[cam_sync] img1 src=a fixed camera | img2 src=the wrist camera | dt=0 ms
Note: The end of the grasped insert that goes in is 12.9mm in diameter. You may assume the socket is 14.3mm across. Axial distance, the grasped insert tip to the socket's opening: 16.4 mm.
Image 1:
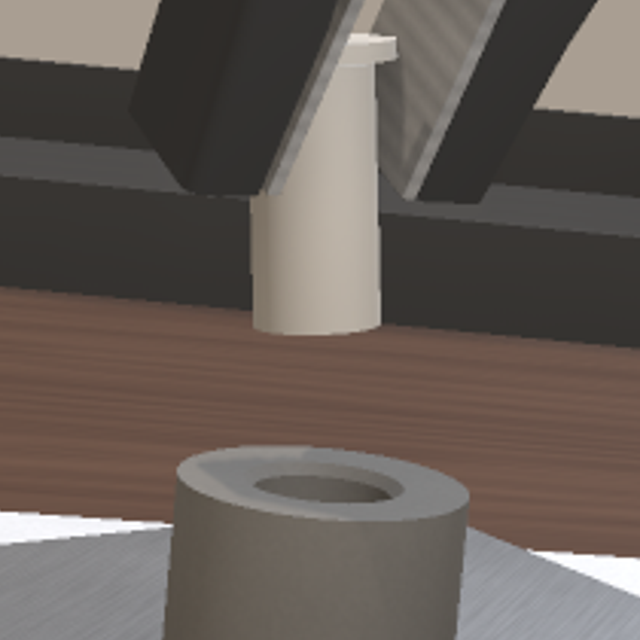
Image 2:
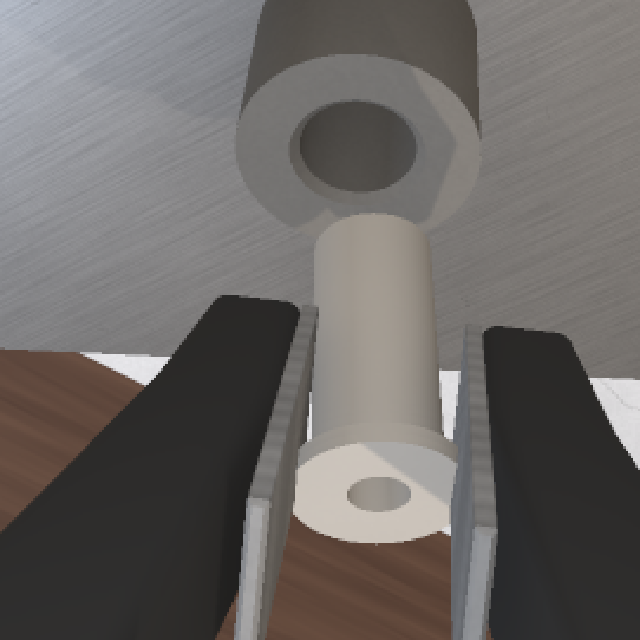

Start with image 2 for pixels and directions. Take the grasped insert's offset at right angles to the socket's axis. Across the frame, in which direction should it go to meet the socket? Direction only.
left

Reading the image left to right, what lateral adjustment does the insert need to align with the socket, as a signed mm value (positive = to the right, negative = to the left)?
-2.6 mm

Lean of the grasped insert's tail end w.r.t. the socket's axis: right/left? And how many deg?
Right, 4°

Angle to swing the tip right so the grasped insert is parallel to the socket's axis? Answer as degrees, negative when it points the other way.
4

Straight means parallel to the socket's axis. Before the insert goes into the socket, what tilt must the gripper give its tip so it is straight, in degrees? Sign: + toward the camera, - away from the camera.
-6°
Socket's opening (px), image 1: (323, 482)
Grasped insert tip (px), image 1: (317, 324)
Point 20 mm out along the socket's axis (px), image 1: (341, 289)
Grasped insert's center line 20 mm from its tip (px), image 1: (312, 128)
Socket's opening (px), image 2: (357, 154)
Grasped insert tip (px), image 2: (372, 252)
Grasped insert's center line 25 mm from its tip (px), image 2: (378, 456)
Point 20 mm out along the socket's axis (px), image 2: (347, 274)
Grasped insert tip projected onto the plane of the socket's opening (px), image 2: (378, 155)
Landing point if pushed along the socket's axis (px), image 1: (302, 483)

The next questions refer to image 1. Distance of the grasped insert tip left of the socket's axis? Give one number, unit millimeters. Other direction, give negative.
2.1

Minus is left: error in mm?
-2.1 mm

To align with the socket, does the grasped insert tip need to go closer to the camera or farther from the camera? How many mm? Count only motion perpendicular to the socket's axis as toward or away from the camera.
Farther, 1.5 mm

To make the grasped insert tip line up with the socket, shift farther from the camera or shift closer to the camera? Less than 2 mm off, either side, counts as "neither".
neither
